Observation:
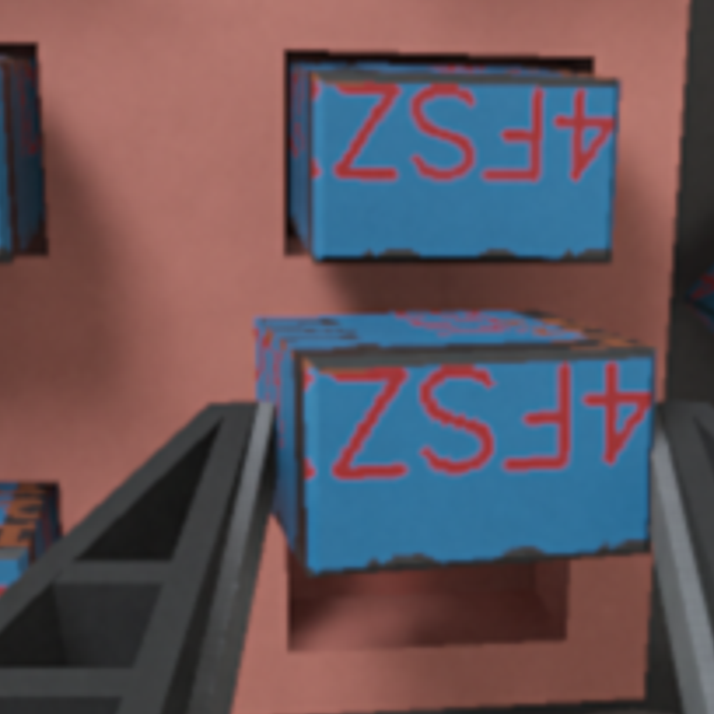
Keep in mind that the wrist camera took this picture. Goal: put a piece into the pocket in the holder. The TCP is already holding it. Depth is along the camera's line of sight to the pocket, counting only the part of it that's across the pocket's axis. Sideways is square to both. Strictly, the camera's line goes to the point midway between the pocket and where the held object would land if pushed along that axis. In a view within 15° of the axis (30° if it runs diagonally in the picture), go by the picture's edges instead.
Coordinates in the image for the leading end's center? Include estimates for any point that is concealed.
(398, 399)

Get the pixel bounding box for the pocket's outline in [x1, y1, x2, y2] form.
[285, 468, 575, 653]

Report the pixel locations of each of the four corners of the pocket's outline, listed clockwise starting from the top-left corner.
(285, 475), (575, 468), (566, 641), (286, 653)

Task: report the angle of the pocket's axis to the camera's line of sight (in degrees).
21.9

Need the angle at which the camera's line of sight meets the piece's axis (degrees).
14.9

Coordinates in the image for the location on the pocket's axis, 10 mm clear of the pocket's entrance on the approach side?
(447, 599)

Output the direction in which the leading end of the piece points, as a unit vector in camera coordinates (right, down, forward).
[-0.25, -0.18, 0.95]

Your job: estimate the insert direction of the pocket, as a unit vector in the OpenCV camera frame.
[-0.17, -0.27, 0.95]

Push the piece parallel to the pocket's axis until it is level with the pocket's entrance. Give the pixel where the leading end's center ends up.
(385, 376)

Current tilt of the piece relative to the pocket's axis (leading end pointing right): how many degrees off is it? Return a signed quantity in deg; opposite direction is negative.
-6.4

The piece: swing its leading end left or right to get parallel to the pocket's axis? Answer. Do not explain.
right

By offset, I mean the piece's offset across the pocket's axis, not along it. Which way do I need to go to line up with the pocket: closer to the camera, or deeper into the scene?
Deeper into the scene.

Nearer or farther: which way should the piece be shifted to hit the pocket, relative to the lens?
Farther

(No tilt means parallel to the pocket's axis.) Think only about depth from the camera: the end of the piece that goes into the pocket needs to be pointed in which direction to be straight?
Toward the camera

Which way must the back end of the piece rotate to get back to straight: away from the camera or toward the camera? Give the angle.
Away from the camera, 2.6°
